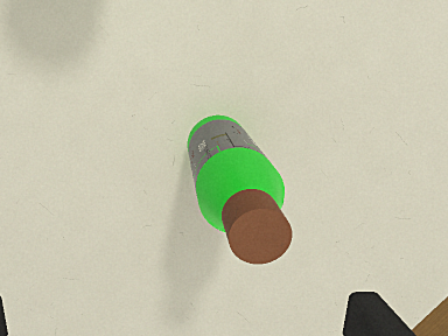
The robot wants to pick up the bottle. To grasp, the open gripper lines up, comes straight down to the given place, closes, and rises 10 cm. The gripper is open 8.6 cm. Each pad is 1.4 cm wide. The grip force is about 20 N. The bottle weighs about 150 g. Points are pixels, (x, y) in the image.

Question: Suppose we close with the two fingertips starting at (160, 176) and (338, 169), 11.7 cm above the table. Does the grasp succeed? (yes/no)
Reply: no
